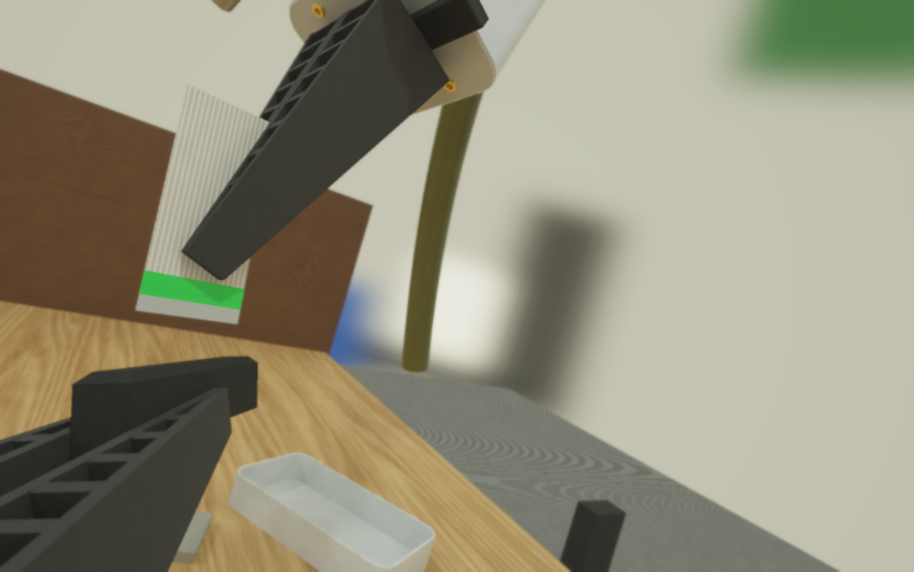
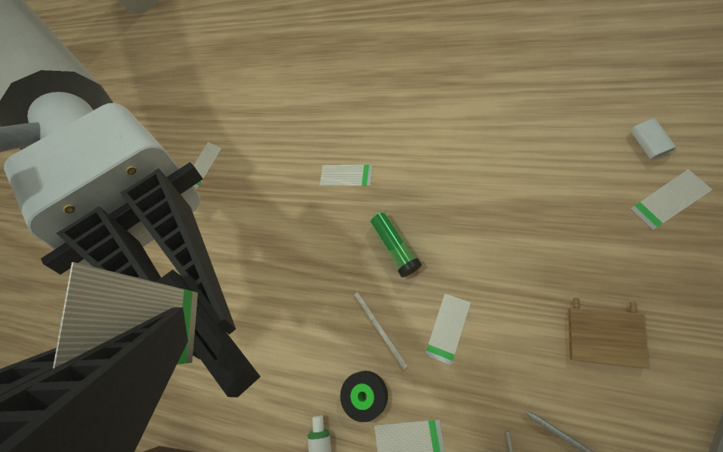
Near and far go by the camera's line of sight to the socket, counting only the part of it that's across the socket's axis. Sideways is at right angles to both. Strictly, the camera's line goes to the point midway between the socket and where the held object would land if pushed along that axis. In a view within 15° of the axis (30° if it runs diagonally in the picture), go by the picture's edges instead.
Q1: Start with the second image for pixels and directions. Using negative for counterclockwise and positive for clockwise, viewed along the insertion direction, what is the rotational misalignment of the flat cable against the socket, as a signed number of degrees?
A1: +41°
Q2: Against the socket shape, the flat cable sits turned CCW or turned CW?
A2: CW
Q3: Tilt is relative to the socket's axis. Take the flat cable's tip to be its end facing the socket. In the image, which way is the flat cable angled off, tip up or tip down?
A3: Tip up
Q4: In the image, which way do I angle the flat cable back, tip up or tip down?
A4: Tip down
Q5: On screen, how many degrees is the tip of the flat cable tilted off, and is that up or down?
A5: 10°, up
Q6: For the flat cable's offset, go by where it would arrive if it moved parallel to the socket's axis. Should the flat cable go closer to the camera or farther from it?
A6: Farther
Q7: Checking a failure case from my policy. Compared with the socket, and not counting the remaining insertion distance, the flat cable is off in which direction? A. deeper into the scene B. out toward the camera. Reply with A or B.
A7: B
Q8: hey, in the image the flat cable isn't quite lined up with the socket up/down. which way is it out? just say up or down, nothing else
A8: up
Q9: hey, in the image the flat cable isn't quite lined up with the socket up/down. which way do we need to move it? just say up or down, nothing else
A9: down
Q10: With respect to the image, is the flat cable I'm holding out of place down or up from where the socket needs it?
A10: up
